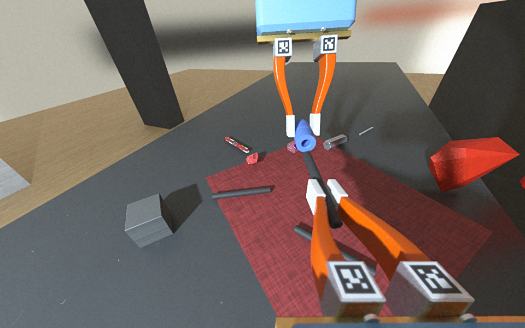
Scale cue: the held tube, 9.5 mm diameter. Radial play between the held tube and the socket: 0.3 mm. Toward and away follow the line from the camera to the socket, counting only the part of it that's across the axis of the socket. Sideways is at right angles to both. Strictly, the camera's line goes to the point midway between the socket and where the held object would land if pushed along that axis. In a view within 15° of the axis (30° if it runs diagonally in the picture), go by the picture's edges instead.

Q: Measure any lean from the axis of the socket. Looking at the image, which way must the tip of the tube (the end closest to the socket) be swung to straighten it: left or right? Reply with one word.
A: right
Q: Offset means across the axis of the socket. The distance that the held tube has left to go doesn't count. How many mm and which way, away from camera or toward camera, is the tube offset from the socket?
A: 9 mm away from the camera.
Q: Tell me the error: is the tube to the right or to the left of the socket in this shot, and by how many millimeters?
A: To the left, 4 millimeters
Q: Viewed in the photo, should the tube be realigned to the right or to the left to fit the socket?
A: Right
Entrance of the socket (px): [306, 143]
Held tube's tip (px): [306, 154]
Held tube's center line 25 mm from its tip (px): [312, 168]
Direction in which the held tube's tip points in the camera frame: [-0.05, -0.62, 0.78]
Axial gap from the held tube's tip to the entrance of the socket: 8 mm
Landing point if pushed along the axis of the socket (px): [305, 150]
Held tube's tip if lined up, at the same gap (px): [307, 147]
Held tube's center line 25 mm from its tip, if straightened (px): [311, 168]
